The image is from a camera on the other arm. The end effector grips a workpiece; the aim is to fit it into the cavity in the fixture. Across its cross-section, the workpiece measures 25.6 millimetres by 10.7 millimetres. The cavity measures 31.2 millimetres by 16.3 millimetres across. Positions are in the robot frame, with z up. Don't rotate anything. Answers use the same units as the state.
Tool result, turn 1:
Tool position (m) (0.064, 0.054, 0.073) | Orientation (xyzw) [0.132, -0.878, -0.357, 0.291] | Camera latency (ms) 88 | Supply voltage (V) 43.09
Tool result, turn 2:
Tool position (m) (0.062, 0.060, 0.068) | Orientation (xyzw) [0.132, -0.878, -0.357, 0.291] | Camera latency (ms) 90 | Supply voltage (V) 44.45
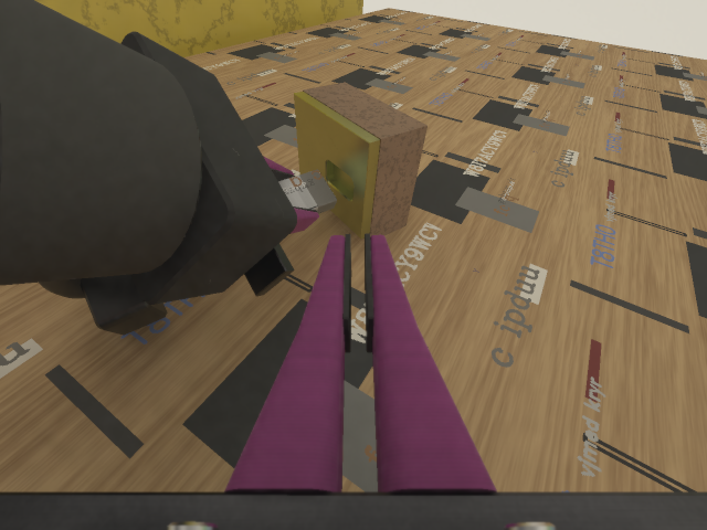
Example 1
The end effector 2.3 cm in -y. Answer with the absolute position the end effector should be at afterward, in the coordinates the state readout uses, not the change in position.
(0.062, 0.037, 0.068)

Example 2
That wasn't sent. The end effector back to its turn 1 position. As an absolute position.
(0.064, 0.054, 0.073)
